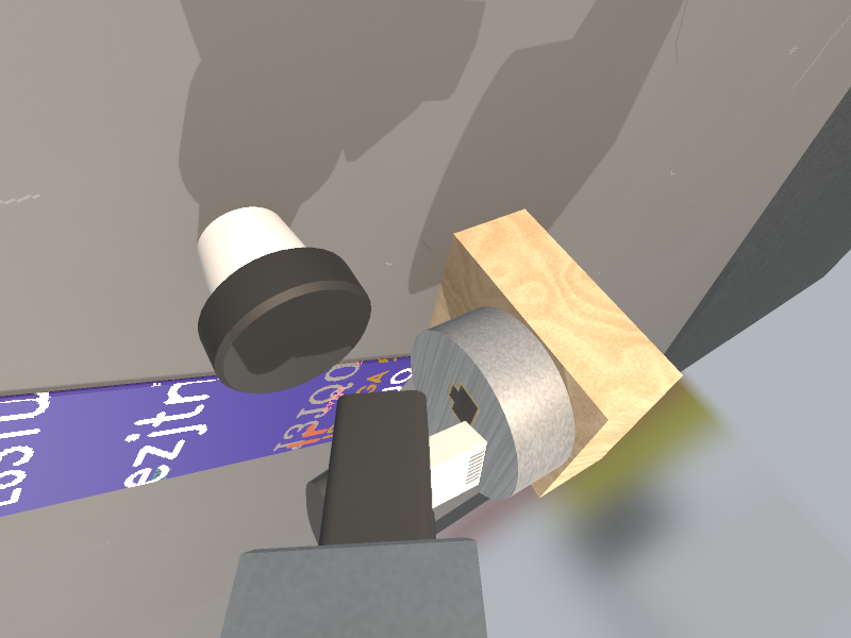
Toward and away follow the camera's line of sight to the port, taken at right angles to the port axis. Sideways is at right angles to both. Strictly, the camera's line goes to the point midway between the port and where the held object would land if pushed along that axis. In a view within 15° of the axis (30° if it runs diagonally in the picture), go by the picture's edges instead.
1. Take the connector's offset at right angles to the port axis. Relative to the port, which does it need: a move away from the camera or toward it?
away

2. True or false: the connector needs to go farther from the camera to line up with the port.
True

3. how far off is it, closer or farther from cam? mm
closer, 17.0 mm

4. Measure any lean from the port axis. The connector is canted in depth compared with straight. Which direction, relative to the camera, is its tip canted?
Away from the camera

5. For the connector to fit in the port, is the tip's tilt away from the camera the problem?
Yes

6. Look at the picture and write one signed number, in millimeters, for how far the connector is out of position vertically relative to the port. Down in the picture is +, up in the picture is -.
+9.0 mm

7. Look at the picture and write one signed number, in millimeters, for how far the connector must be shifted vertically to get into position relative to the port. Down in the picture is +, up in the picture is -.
-9.0 mm

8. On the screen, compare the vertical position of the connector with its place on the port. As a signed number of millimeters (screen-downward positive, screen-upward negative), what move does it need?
-9.0 mm

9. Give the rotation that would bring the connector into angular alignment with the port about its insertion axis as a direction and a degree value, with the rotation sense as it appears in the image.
clockwise 19 deg

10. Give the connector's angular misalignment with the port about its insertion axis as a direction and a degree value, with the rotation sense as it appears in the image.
anticlockwise 19 deg

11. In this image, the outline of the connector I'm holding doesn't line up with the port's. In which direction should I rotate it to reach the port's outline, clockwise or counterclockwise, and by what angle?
Clockwise, 19°.

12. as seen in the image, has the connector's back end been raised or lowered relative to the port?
it's been raised.

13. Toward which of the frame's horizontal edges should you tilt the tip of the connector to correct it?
Toward the top edge

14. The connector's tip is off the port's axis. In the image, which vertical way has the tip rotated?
Down
